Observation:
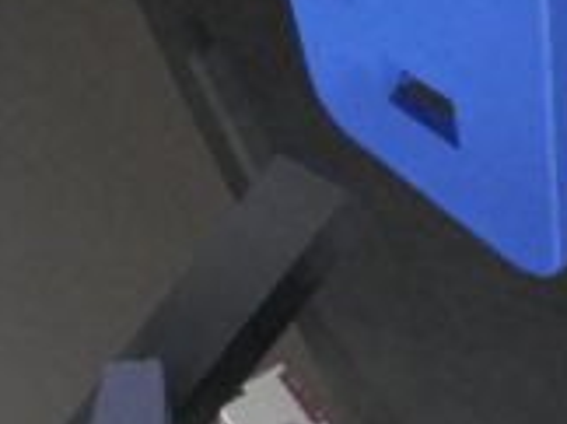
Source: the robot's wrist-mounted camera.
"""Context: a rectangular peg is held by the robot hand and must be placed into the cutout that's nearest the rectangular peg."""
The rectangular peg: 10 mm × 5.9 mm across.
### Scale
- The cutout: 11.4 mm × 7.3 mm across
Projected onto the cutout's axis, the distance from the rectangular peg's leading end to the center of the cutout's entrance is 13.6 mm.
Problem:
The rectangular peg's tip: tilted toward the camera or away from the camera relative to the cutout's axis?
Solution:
toward
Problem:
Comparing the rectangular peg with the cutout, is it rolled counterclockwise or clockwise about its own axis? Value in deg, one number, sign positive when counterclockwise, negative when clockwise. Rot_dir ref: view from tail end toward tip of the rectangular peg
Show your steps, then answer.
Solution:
Across its tip, its midline runs from [293, 163] to [364, 202]
Matched to the cutout, that would run from [293, 162] to [364, 202]
So it's rolled about 1° counterclockwise
=> +1
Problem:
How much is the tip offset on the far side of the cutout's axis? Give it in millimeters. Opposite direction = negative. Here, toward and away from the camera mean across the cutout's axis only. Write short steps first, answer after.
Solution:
Tip at [327, 181], cutout at [418, 101]
Gap along the axis ≈ 13.6 mm
Pushed straight in, it lands at [437, 113]
Its miss has a component of 8.6 px toward the camera
Scale that way ≈ 4.13 px/mm
Offset = 8.6 / 4.13 = 2.1 mm
=> -2.1
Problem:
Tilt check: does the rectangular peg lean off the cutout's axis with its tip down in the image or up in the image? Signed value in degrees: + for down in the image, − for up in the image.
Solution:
-20
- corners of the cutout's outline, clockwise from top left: [378, 52], [453, 101], [460, 152], [388, 101]
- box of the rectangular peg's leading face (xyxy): [280, 149, 376, 215]
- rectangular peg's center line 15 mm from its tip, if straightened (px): [204, 258]
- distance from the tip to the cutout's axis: 2.9 mm
